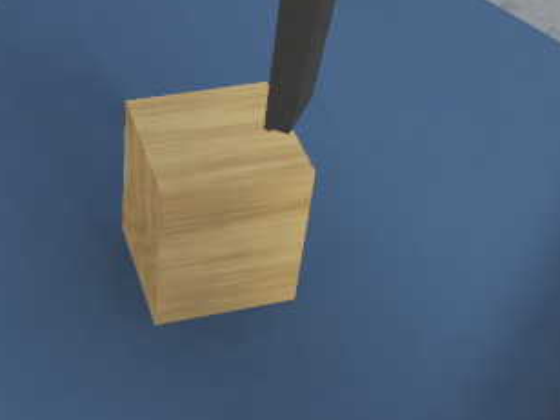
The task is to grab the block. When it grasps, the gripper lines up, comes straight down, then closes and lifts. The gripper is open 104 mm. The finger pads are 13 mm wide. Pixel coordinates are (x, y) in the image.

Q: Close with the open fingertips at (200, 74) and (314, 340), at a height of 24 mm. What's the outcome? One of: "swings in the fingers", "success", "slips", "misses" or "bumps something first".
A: success
